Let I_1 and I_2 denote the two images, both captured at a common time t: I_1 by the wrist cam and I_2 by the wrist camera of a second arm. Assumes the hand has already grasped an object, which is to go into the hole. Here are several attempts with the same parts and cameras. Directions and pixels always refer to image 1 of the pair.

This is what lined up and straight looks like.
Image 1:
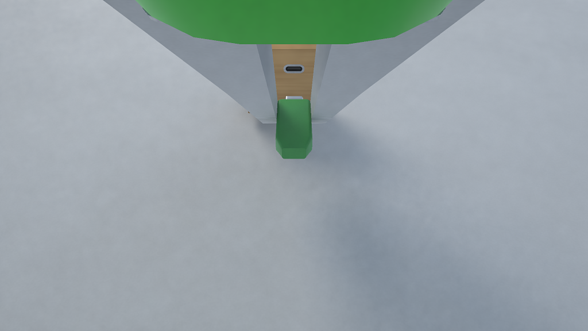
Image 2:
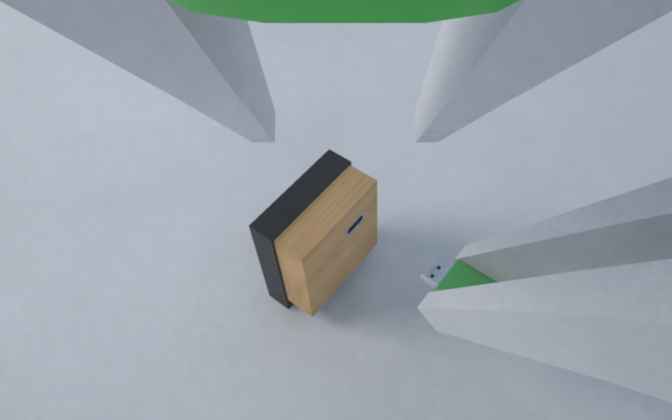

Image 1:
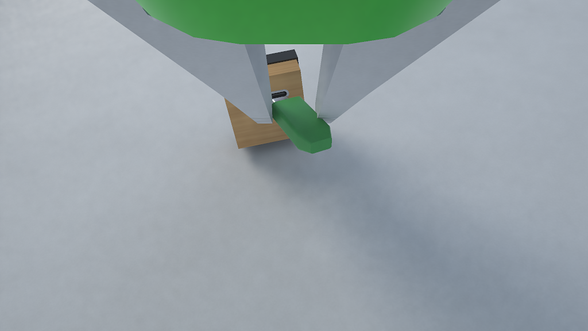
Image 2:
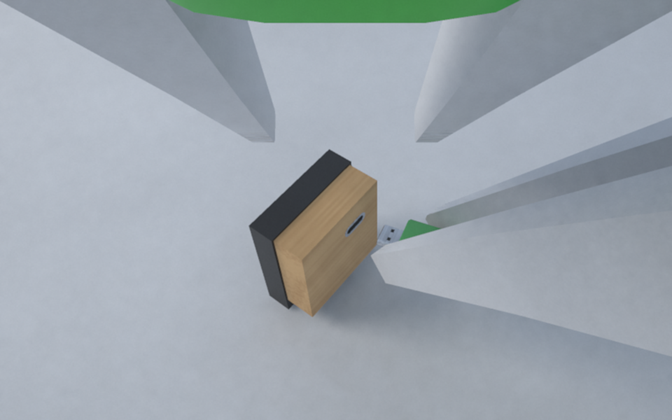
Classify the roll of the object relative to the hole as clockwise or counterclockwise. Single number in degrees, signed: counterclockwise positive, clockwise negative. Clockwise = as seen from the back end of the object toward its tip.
-7.2

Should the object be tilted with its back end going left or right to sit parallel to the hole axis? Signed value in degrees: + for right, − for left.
-16.0

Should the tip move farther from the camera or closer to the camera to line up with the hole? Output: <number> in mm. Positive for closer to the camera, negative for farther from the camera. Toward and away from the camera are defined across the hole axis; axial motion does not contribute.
-3.7
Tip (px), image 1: (279, 99)
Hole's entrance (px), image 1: (278, 95)
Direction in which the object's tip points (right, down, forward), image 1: [-0.43, -0.57, 0.70]

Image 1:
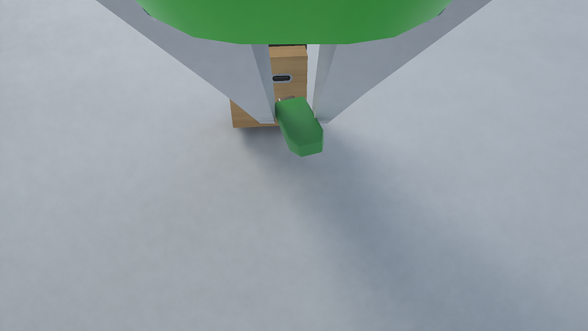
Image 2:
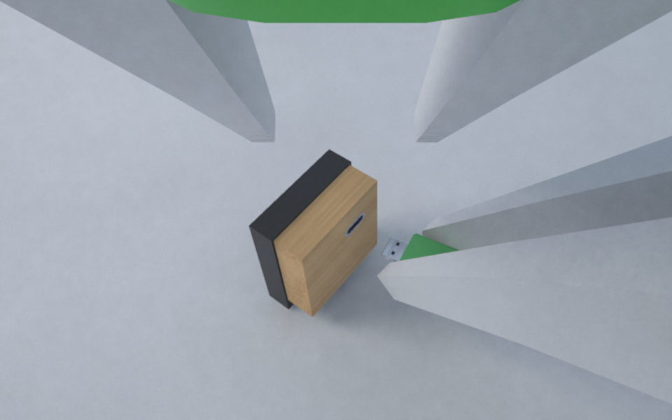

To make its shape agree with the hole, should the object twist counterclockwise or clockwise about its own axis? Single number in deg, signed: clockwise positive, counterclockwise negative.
4.8

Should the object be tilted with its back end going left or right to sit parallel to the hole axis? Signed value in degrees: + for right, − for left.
-9.9

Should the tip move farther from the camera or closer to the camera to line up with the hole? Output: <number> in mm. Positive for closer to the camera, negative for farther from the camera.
4.3

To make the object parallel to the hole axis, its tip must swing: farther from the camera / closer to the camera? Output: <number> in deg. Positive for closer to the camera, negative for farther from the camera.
0.5
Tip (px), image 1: (286, 98)
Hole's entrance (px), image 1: (281, 78)
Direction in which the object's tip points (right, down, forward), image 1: [-0.25, -0.61, 0.75]

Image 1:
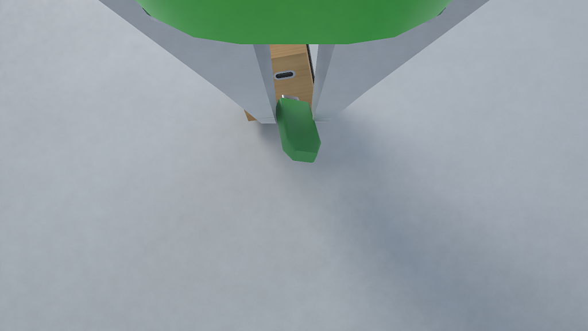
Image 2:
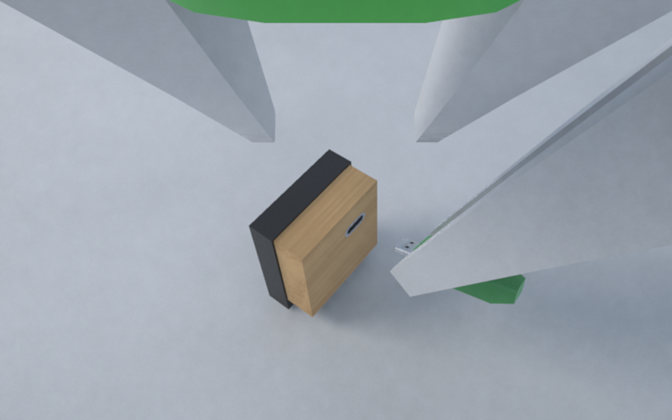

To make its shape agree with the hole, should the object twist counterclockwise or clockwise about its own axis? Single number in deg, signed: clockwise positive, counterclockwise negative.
-28.5

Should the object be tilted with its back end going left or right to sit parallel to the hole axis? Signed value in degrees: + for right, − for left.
-6.8

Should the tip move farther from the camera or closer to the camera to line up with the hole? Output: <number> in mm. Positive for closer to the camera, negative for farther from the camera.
-0.4

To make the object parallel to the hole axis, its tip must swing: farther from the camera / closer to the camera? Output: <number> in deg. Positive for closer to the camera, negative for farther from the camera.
7.5
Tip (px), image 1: (289, 97)
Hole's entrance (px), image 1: (284, 75)
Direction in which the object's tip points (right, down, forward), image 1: [-0.15, -0.70, 0.70]

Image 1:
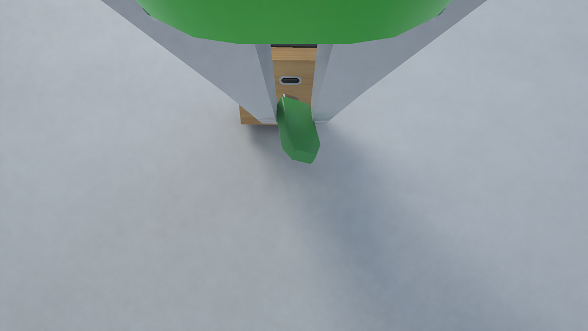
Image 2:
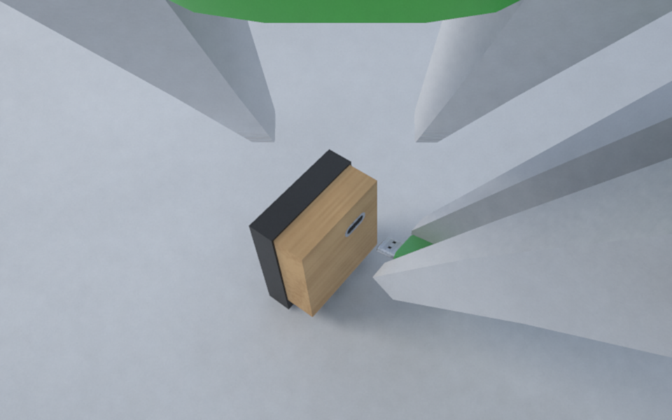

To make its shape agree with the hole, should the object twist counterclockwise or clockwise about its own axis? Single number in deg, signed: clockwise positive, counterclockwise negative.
-23.9

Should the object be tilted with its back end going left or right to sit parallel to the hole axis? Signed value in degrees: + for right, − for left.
-7.8

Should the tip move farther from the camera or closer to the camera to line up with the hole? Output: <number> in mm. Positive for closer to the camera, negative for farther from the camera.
1.9

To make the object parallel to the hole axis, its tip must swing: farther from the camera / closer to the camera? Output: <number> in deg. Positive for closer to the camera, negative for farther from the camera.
0.8
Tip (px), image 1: (290, 97)
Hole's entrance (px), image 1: (290, 80)
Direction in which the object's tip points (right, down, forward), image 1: [-0.13, -0.70, 0.70]
